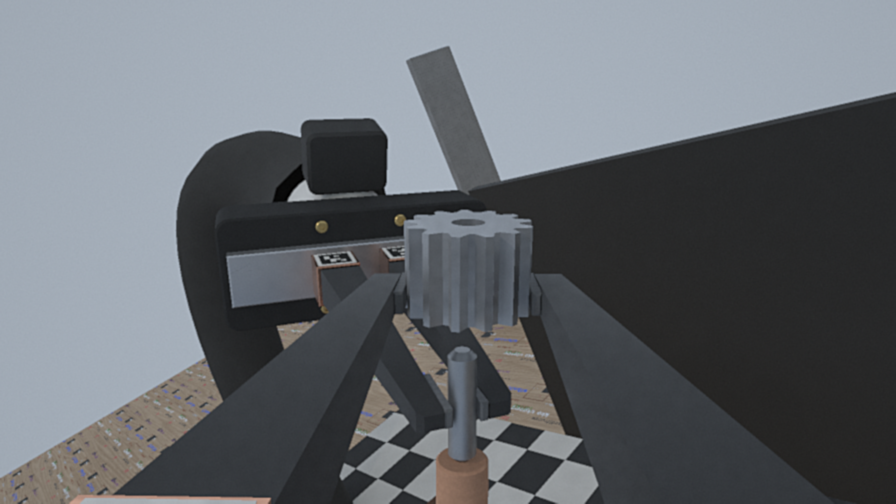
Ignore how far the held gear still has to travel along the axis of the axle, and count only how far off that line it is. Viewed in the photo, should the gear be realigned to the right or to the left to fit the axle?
Left
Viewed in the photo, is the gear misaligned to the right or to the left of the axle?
Right
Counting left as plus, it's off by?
-1 mm
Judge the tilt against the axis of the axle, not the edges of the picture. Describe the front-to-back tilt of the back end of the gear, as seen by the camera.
Leaning toward the camera
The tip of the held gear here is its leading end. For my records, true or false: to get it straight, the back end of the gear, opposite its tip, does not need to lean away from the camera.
False
